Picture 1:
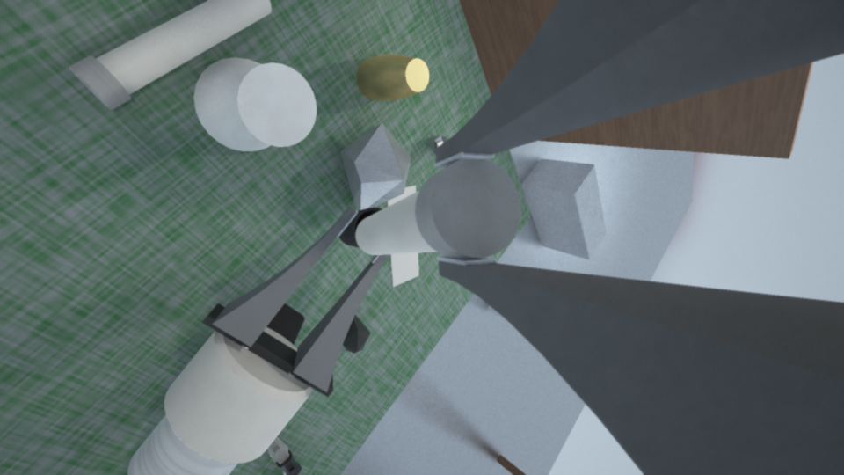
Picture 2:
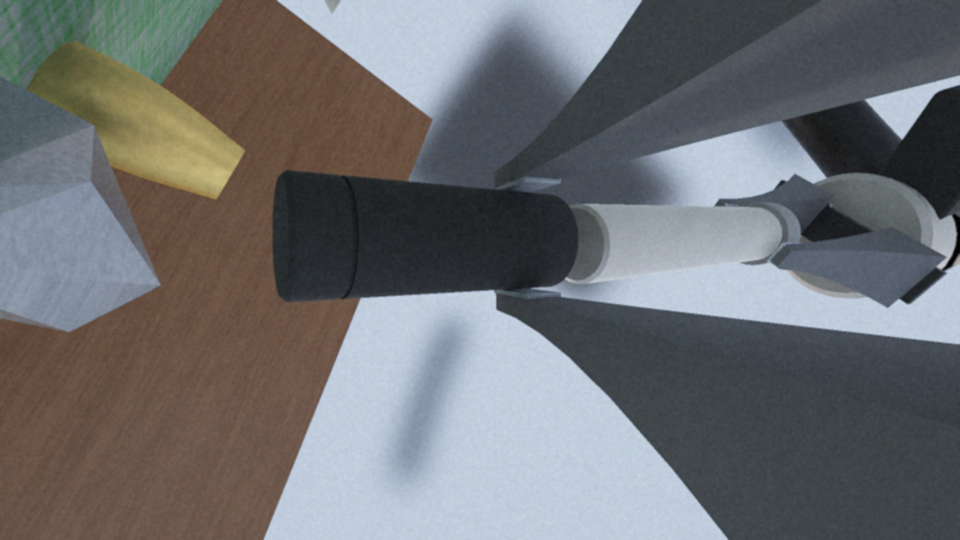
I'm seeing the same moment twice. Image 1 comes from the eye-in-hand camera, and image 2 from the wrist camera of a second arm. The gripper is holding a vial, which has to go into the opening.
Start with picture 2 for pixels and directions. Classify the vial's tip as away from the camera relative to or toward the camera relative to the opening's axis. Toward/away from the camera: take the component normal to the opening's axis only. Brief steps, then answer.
Picture 2: leading end at (574, 244), opening at (544, 240)
Picture 1: leading end at (374, 235), opening at (374, 229)
Let g be the gap along the axis, d the offset away from picture 2's camera, and s the offset downward in picture 2
s ≈ 0.9 mm
In picture 2 it looks 8.9 mm out along the axis: 0.76 g - 0.65 d = 8.9
In picture 1 it looks 4.0 mm across the axis (down is positive): -0.81 d + 0.58 s = 4.0
Solving: g = 8.0 mm, d = -4.3 mm
Answer: toward
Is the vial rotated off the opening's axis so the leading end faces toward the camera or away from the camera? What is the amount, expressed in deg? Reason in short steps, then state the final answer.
Leading end at (574, 244)
50 mm back along its center line: (668, 238)
If it were straight, that would be at (675, 245)
The difference has a component of 7.2 px away from the camera
At about 2.49 px/mm, that's 7.2 / 2.49 = 2.9 mm
Its tail end leans asin(2.9 / 50) = 3° that way, so its leading end points toward the camera
Answer: toward, 3°
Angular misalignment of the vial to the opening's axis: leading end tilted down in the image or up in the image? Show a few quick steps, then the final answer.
Leading end at (574, 244)
50 mm back along its center line: (668, 238)
If it were straight, that would be at (675, 245)
The difference has a component of 6.6 px up in the image
At about 2.74 px/mm, that's 6.6 / 2.74 = 2.4 mm
Its tail end leans asin(2.4 / 50) = 3° that way, so its leading end points down in the image
Answer: down
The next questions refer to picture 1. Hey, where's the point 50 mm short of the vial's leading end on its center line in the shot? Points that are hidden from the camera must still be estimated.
(397, 229)
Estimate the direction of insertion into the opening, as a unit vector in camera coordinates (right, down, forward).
[-0.35, 0.01, 0.94]
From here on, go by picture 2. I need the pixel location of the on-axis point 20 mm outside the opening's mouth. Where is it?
(592, 241)
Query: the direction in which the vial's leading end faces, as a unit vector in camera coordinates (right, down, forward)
[-0.82, 0.06, -0.58]
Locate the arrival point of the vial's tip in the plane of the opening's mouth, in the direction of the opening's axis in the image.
(554, 244)
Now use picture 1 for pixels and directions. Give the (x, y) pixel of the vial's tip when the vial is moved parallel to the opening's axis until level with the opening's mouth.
(371, 235)
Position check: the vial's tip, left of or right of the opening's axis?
left
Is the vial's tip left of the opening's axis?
yes
